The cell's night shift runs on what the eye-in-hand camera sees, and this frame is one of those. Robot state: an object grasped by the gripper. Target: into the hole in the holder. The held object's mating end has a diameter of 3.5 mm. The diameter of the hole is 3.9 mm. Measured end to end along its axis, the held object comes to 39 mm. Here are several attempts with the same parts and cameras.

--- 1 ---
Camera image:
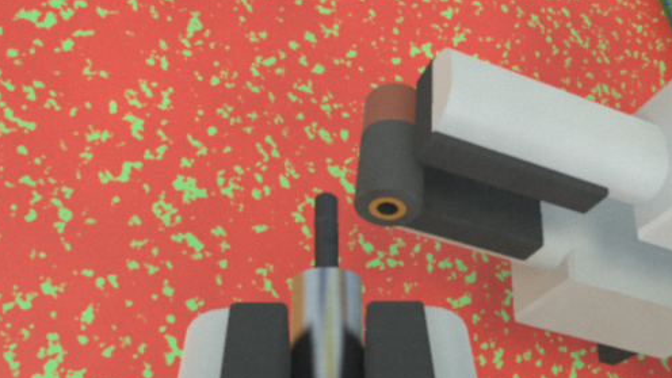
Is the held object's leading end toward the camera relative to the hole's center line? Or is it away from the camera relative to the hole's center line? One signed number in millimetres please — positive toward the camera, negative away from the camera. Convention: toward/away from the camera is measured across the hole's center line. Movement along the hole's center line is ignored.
13.4
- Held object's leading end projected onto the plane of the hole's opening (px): [332, 151]

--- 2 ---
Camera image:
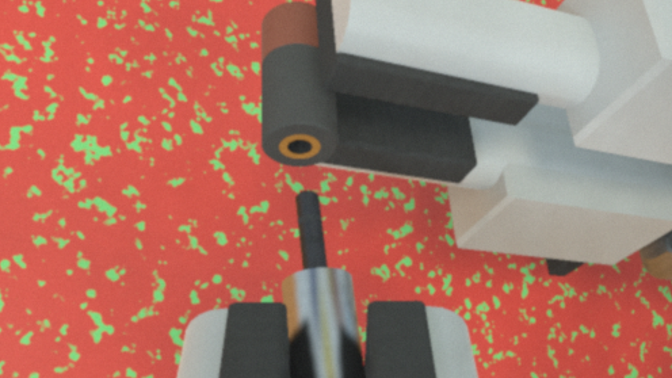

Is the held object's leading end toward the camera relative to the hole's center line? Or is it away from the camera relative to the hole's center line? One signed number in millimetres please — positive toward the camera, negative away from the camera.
0.8
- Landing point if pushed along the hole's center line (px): [305, 143]

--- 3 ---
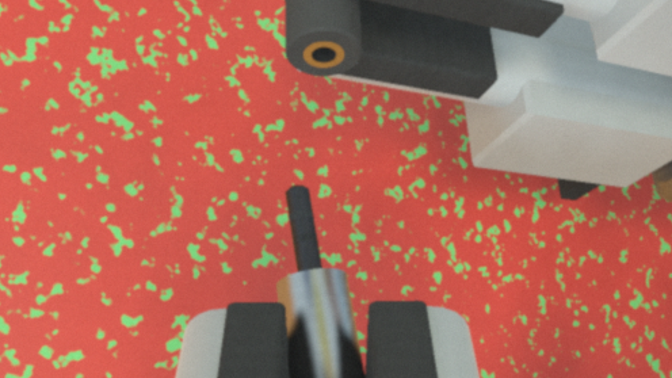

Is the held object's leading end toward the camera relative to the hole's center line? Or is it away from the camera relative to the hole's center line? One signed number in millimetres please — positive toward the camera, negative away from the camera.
-0.7
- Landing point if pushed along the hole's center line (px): [294, 58]

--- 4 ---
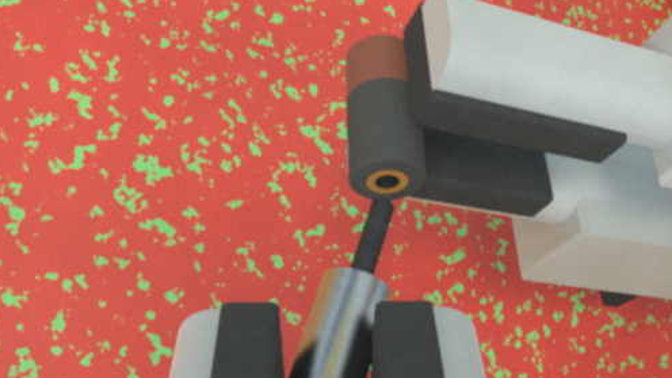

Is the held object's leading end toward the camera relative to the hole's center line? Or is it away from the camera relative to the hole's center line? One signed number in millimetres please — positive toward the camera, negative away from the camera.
1.1
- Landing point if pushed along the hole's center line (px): [382, 177]

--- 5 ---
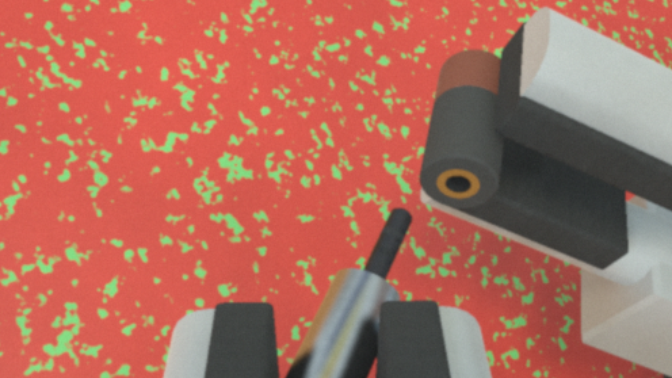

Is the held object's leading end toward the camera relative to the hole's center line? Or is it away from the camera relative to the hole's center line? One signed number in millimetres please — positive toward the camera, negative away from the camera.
-2.2
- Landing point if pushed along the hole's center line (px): [408, 186]
